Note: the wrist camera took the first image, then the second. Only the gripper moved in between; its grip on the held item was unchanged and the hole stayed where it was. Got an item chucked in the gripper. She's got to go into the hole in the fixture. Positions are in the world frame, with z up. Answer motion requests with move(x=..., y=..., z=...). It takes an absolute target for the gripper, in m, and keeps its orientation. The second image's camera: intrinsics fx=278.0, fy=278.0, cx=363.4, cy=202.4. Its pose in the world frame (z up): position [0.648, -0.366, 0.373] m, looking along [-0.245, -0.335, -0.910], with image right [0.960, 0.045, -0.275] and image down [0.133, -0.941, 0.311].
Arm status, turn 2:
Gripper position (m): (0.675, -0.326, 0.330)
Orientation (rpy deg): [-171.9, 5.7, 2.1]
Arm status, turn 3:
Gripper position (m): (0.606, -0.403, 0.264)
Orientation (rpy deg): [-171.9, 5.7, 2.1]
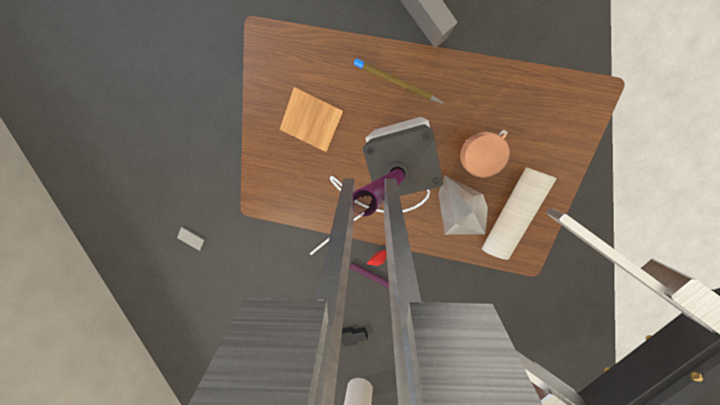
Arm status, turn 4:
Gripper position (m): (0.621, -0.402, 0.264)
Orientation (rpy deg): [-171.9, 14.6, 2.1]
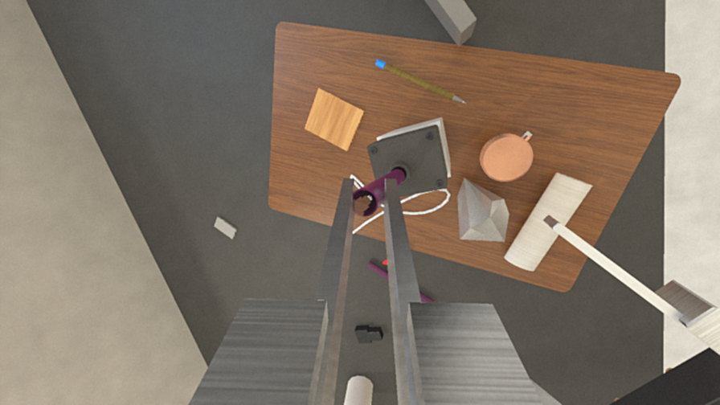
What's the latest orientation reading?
[-171.9, 14.6, 2.1]

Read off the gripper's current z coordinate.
0.264

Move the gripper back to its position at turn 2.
move(x=0.675, y=-0.326, z=0.330)
